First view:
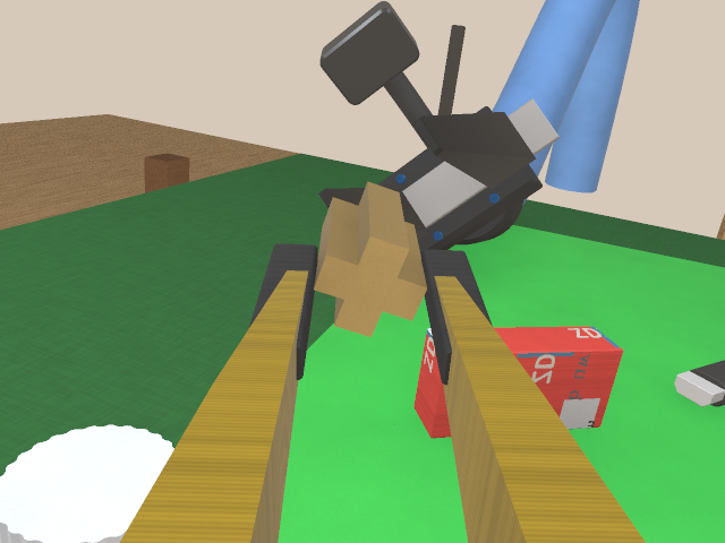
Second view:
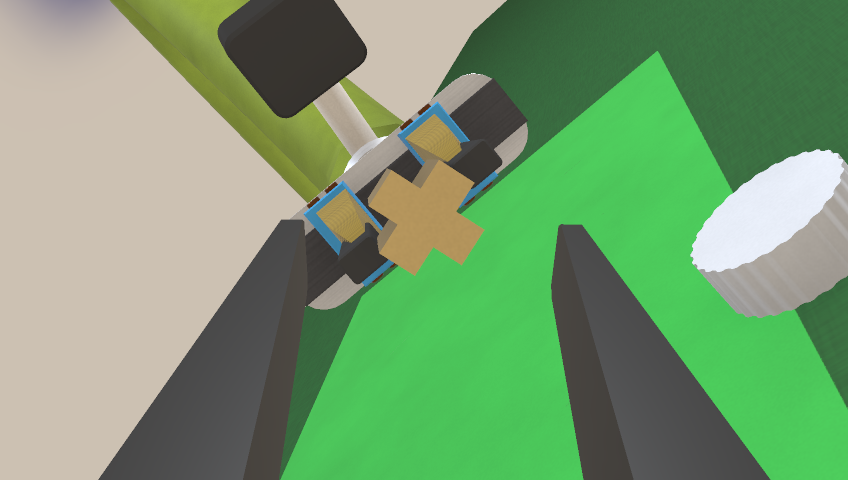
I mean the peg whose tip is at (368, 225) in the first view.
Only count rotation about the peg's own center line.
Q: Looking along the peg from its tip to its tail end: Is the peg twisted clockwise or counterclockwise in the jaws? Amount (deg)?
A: 17 degrees counterclockwise
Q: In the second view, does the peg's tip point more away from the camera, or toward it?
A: toward
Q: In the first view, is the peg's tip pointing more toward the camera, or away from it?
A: away
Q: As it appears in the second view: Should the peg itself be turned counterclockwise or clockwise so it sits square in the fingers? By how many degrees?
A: 17 degrees clockwise
